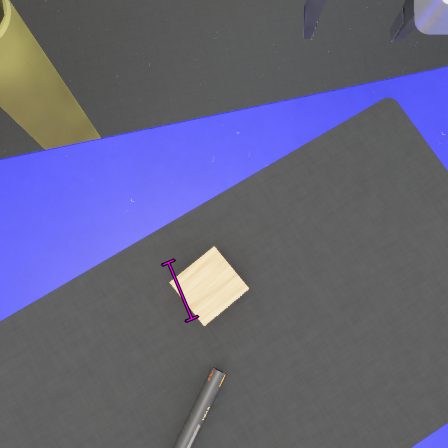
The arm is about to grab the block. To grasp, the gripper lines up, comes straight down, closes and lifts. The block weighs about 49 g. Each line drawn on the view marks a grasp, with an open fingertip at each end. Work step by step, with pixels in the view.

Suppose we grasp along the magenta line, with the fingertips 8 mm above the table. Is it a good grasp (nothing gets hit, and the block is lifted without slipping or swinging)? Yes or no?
Open fingertips: [168, 262] and [191, 318]
Way in: a finger hits the block at [196, 316].
Answer: No
